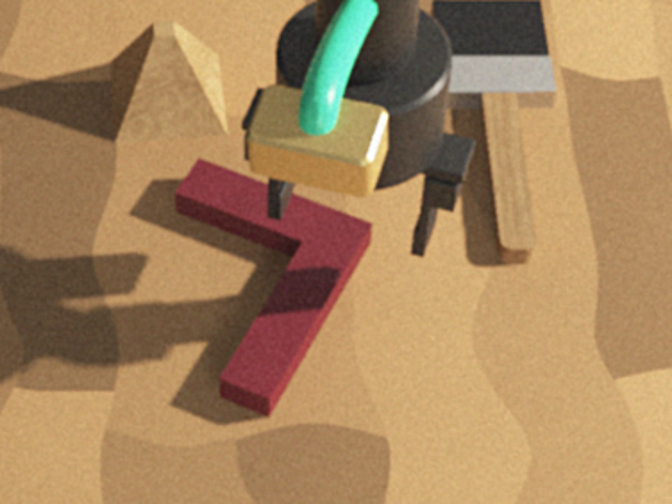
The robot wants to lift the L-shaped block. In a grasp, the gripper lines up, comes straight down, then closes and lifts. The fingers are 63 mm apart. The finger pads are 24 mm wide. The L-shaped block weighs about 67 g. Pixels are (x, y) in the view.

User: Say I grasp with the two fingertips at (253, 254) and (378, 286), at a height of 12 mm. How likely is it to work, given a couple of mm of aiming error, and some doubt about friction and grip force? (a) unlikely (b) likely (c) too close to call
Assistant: b
